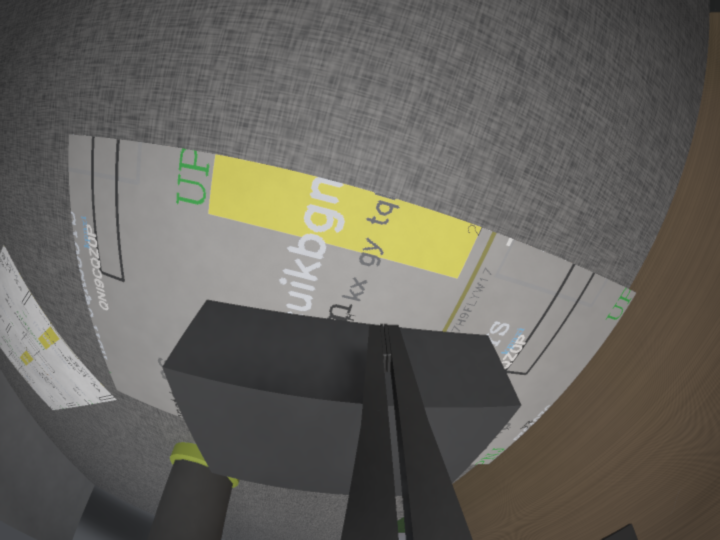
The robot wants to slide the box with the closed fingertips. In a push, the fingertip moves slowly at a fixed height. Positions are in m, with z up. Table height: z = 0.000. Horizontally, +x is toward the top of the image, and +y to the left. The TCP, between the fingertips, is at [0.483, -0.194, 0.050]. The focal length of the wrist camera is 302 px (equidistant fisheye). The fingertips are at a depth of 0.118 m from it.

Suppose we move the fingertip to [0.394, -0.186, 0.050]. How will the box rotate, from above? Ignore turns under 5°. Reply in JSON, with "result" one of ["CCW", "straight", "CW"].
{"result": "CW"}

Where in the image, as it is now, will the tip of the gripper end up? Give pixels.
[362, 442]

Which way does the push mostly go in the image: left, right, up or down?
down

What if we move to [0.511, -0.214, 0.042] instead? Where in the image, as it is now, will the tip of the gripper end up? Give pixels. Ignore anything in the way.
[437, 259]

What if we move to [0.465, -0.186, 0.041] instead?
[363, 349]

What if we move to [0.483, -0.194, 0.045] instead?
[382, 324]

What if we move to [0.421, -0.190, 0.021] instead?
[368, 378]

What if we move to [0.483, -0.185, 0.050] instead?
[361, 332]

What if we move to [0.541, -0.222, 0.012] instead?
[444, 169]

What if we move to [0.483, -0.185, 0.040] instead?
[359, 316]
